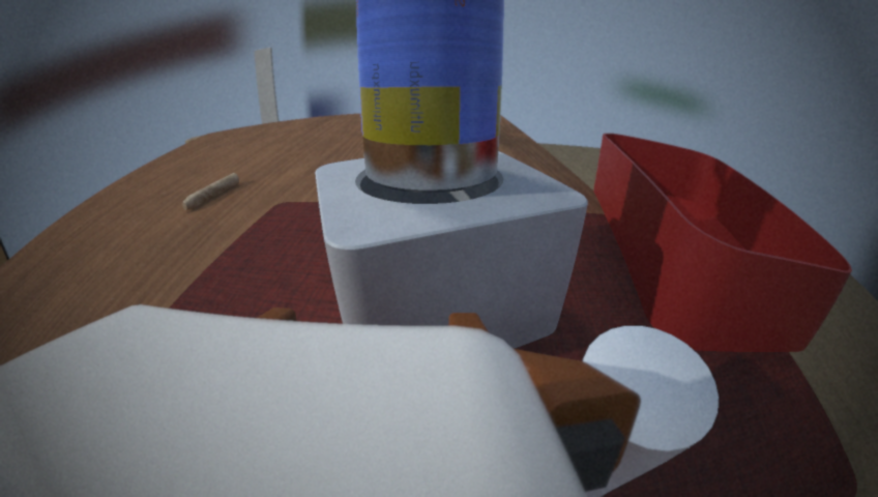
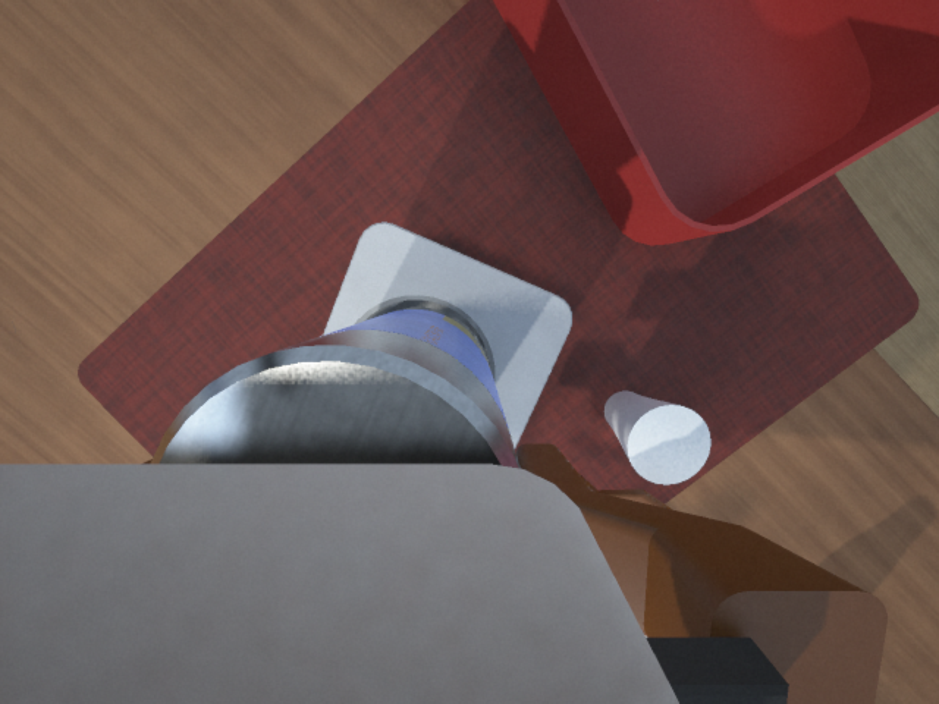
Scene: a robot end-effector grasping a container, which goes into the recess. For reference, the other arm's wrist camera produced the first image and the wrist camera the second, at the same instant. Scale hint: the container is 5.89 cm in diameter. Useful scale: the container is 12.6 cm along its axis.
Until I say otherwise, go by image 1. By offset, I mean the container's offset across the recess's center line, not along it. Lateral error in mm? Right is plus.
1 mm

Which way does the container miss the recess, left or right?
right

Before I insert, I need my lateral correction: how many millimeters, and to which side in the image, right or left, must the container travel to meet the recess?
1 mm, left

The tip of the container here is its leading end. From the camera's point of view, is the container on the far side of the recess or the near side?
The near side

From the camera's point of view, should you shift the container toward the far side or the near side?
The far side

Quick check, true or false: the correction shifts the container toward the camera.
False
